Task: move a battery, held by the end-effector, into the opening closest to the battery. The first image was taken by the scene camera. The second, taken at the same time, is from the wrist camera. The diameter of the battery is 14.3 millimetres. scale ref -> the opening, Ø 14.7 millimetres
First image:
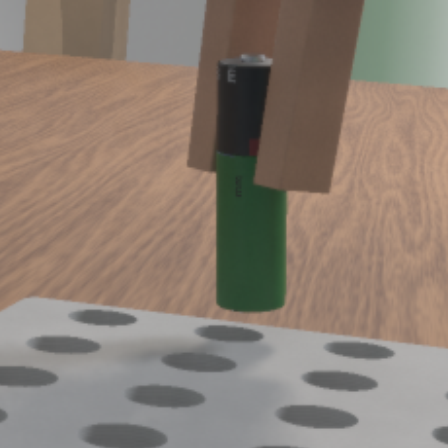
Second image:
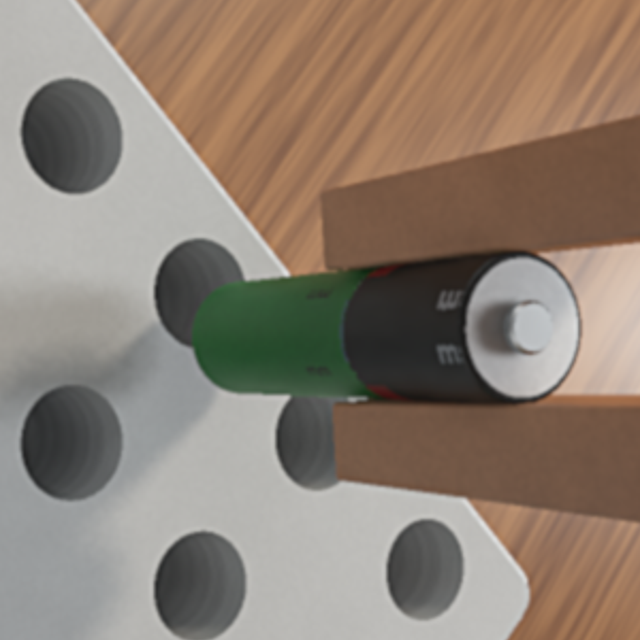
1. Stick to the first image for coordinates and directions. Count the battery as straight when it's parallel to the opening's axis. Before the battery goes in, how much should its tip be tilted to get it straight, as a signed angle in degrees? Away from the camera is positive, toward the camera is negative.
-3°
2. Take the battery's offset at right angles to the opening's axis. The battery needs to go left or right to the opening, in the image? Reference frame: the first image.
Left
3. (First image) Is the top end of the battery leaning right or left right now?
Left
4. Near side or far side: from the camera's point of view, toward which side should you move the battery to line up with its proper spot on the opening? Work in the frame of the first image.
Far side
